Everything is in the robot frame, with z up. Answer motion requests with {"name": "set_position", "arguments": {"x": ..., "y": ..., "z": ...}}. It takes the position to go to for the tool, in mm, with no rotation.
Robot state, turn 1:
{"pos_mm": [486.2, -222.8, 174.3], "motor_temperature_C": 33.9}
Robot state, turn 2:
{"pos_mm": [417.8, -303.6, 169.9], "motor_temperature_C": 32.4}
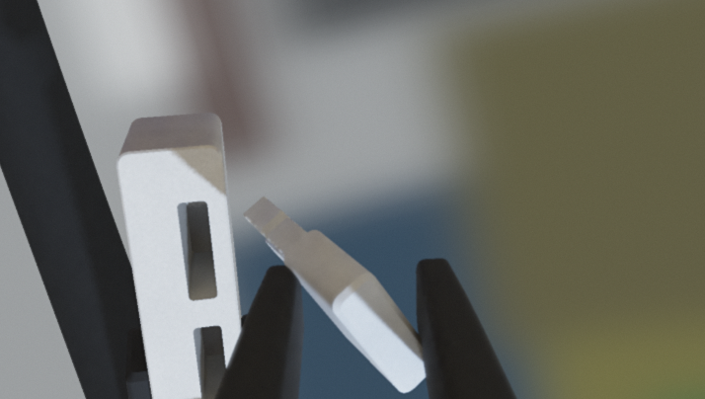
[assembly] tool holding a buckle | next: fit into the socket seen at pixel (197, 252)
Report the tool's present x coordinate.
417.8 mm
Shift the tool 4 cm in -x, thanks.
{"name": "set_position", "arguments": {"x": 377.8, "y": -303.6, "z": 169.9}}
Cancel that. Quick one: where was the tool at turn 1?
[486.2, -222.8, 174.3]
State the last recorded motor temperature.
32.4 C
